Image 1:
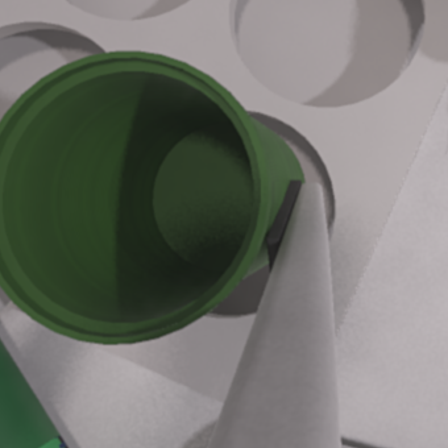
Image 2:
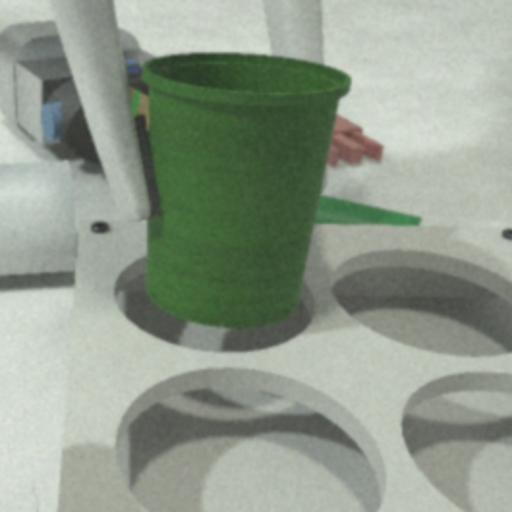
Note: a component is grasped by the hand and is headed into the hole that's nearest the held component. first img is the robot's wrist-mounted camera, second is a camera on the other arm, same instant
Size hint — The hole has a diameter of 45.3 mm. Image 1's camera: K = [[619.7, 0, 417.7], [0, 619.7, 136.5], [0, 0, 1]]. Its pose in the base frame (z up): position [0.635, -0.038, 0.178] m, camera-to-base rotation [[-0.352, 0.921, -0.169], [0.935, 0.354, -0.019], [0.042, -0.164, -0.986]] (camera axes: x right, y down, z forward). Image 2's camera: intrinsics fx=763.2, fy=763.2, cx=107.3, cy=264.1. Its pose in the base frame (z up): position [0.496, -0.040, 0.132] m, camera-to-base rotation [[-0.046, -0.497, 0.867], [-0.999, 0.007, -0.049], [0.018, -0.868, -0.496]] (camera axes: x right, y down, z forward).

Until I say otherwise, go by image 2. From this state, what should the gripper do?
Swing the component's back end 4° nearer to the camera, pivoting on its leading end. Then push it straight in.
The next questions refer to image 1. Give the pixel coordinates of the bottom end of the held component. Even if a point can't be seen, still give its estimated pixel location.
(228, 196)
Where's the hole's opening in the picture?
(231, 211)
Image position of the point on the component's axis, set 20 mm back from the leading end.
(195, 195)
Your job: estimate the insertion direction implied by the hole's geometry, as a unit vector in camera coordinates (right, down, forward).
[-0.04, 0.16, 0.99]
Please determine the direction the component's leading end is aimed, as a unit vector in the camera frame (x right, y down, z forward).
[0.00, 0.10, 0.99]
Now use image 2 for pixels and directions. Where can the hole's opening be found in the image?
(213, 293)
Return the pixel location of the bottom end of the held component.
(221, 290)
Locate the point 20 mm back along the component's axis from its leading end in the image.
(230, 206)
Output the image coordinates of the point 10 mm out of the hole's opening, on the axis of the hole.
(217, 255)
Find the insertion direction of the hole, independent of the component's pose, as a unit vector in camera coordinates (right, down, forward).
[-0.02, 0.87, 0.50]
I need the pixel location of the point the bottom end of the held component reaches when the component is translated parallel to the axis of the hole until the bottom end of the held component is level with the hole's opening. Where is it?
(220, 300)
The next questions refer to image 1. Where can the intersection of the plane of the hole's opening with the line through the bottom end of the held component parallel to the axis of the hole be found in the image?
(231, 197)
